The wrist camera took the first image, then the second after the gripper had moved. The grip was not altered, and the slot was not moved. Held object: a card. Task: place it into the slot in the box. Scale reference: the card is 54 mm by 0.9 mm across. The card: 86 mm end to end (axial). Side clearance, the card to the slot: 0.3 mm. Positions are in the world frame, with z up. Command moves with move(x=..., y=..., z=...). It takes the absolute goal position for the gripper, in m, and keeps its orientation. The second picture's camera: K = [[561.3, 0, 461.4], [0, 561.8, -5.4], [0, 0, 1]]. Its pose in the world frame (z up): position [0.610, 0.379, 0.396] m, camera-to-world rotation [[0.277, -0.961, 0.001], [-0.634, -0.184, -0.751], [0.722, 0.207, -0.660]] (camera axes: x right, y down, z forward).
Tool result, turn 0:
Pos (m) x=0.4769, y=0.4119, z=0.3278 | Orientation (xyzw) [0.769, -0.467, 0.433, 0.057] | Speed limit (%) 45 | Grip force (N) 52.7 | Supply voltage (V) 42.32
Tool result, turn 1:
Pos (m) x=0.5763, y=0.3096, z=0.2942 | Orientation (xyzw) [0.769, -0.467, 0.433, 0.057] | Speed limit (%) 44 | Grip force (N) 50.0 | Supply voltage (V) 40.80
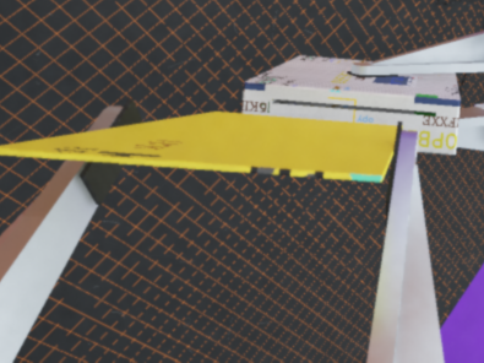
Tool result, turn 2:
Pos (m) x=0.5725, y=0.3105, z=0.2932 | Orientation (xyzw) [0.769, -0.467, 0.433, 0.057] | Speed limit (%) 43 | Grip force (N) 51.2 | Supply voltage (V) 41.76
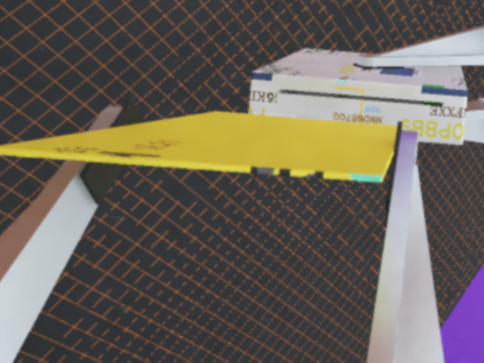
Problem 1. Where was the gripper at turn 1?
x=0.5763, y=0.3096, z=0.2942
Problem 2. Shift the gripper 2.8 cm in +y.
move(x=0.5725, y=0.3385, z=0.2932)
